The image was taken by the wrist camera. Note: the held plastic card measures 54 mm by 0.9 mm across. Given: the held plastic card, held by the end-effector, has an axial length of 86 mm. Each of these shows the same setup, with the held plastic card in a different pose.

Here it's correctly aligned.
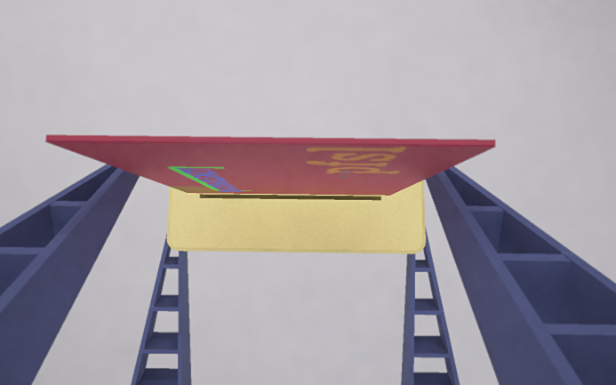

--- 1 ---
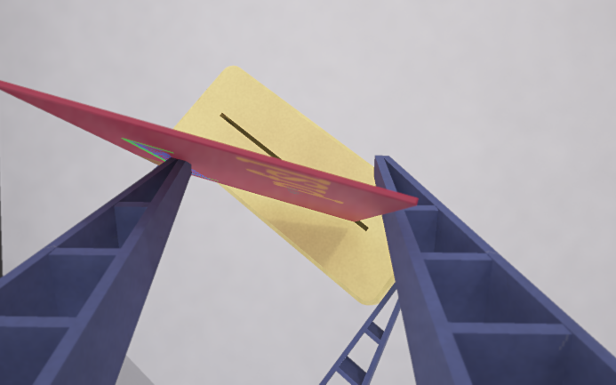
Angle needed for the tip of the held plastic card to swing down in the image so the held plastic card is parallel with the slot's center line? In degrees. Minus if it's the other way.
+6
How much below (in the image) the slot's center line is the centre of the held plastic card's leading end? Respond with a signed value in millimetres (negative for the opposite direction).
+7.8
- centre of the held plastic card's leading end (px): (256, 192)
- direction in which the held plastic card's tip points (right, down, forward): [0.01, 0.20, 0.98]
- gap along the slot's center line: 7.3 mm

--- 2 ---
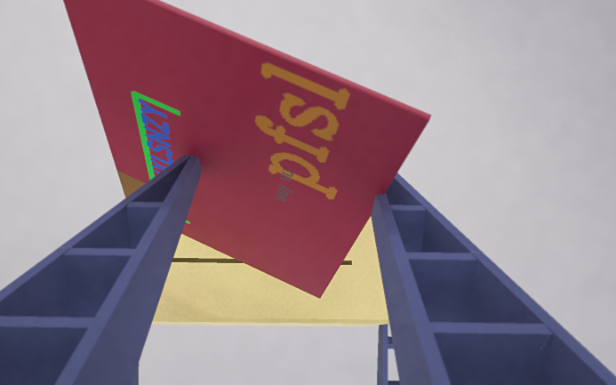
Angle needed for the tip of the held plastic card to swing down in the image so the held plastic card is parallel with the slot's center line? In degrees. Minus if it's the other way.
-10
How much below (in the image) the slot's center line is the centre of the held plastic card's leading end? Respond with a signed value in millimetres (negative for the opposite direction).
-0.4
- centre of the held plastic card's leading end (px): (223, 251)
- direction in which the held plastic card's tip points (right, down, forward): [-0.13, 0.52, 0.84]
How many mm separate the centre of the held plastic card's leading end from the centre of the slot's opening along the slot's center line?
Hard to tell from nearly end-on: probably 3 to 21 mm. A look from the side would settle it.

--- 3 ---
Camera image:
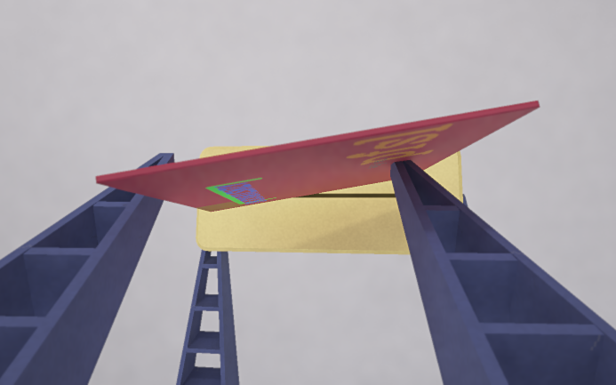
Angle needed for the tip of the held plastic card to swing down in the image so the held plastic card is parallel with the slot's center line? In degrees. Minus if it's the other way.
0
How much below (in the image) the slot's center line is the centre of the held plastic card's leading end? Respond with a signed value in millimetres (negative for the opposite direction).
0.0
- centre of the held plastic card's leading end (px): (311, 192)
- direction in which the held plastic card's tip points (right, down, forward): [0.01, 0.20, 0.98]
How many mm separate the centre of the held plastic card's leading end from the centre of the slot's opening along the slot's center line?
Hard to tell from nearly end-on: probably 0 to 18 mm. A look from the side would settle it.

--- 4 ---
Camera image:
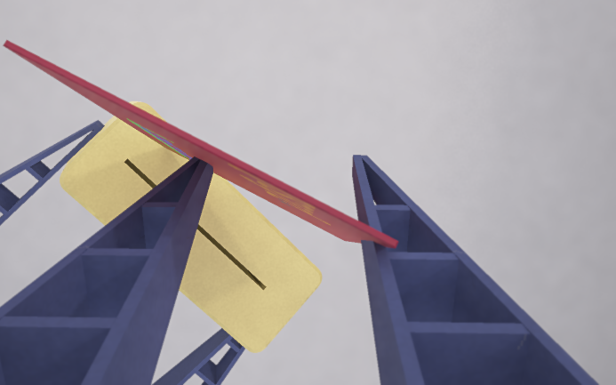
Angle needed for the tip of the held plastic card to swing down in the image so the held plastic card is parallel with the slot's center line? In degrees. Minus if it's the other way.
-14
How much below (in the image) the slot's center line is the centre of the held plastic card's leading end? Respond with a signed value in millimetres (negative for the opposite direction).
-10.8
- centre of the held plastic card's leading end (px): (254, 192)
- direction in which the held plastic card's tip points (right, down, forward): [0.01, 0.20, 0.98]
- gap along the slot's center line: 10.7 mm

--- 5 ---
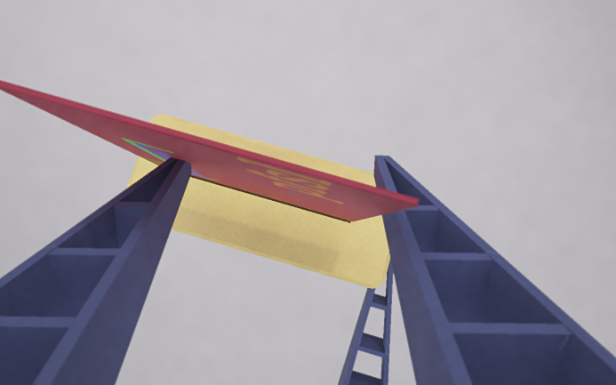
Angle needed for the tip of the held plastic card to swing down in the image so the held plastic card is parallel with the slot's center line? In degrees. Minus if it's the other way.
0
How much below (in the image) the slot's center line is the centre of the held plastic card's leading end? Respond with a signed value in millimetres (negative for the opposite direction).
0.0
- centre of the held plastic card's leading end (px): (255, 191)
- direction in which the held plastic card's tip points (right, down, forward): [0.00, 0.20, 0.98]
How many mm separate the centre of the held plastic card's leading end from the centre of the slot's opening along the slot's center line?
Hard to tell from nearly end-on: probably 0 to 15 mm. A look from the side would settle it.

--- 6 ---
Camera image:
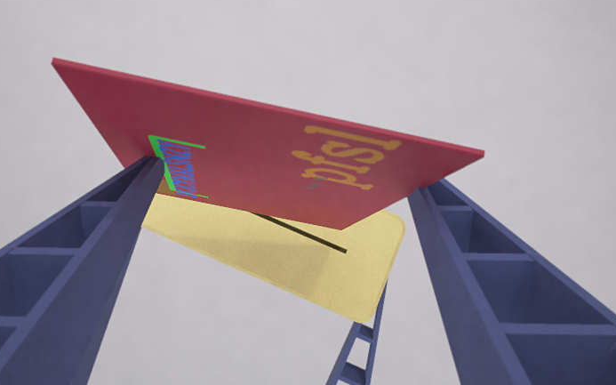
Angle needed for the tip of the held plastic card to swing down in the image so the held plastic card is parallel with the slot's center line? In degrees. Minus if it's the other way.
-6
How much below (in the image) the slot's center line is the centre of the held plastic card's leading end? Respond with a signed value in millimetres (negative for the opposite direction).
-0.6
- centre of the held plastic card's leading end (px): (242, 209)
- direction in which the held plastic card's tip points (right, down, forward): [-0.14, 0.29, 0.95]
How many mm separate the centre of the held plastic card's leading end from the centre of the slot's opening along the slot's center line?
Hard to tell from nearly end-on: probably 0 to 15 mm. A look from the side would settle it.

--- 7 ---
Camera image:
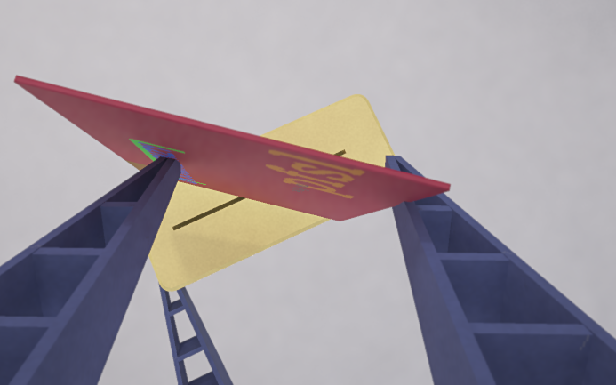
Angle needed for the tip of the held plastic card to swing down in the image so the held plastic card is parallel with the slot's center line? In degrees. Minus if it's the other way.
-1
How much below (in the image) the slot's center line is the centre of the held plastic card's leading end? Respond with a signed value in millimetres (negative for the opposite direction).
+2.7
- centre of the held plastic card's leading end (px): (242, 195)
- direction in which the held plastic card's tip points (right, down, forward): [-0.09, 0.22, 0.97]
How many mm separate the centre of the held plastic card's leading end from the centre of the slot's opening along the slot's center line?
Hard to tell from nearly end-on: probably 1 to 19 mm. A look from the side would settle it.
